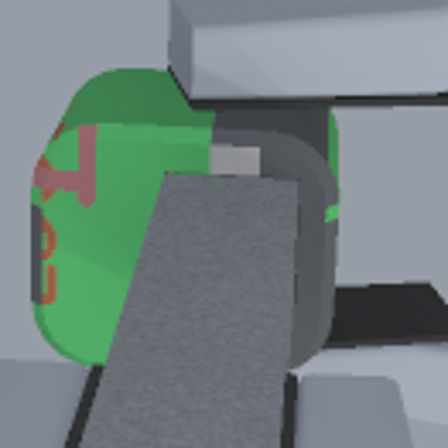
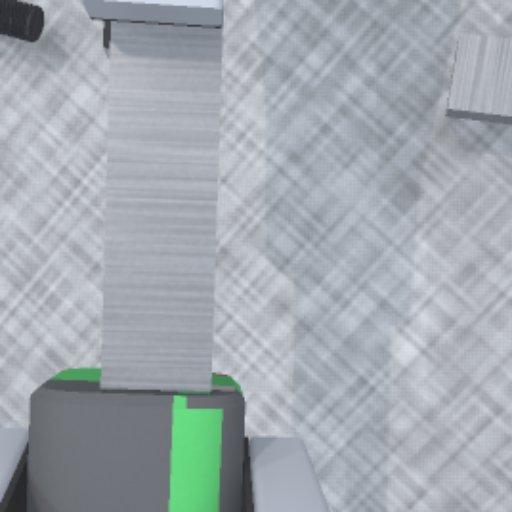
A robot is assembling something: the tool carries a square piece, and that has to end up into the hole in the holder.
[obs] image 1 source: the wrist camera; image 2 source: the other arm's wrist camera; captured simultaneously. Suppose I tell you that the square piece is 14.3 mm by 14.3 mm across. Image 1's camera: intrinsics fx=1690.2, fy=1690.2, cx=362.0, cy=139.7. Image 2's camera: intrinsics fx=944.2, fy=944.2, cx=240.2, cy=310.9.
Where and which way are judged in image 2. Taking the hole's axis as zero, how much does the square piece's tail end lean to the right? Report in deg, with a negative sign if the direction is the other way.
0

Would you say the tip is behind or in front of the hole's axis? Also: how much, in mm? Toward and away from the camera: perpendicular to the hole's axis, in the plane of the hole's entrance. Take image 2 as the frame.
Behind, 0.1 mm

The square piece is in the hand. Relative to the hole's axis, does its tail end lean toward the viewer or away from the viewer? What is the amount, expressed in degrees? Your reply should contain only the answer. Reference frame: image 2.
0°
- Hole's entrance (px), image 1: [230, 239]
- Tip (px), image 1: [229, 239]
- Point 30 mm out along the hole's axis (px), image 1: [210, 355]
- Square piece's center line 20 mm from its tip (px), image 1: [216, 314]
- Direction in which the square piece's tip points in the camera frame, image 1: [-0.01, -0.30, 0.95]
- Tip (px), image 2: [158, 383]
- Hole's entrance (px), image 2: [158, 385]
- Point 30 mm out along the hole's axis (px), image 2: [166, 165]
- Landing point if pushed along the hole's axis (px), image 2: [158, 385]
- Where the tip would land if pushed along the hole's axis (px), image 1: [229, 238]
